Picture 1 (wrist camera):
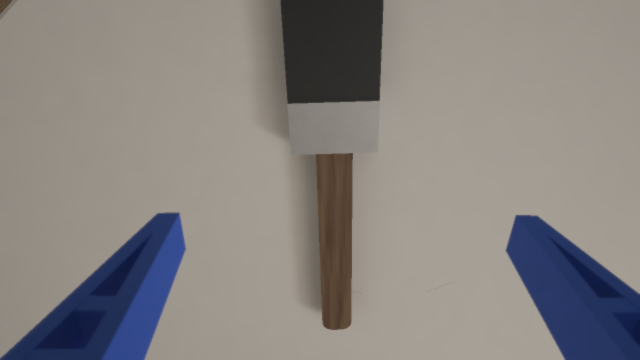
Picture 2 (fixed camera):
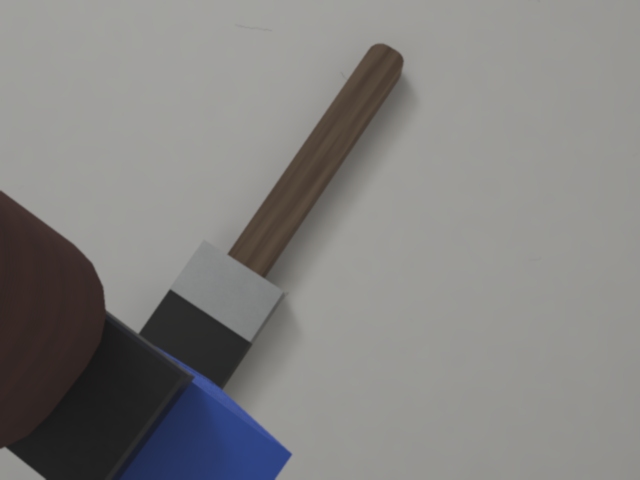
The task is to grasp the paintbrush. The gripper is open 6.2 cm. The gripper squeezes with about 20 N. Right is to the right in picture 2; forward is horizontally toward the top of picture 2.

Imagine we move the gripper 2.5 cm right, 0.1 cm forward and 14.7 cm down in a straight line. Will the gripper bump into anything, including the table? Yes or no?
Yes
